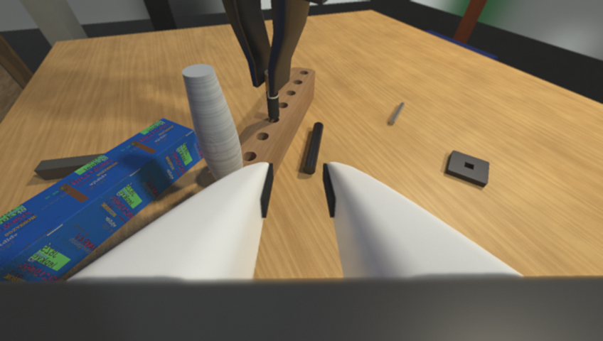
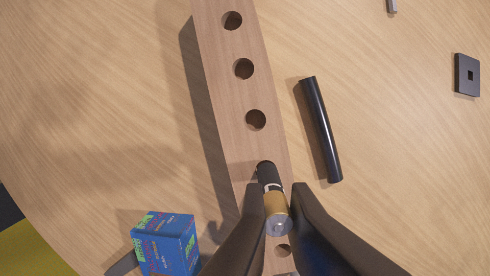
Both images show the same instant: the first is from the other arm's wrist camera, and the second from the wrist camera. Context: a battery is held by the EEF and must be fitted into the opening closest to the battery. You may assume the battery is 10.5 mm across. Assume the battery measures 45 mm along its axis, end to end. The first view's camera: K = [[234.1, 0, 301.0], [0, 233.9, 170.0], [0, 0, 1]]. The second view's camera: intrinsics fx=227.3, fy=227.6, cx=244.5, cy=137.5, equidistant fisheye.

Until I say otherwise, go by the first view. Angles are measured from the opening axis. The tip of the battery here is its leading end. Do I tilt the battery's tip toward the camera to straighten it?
Yes.
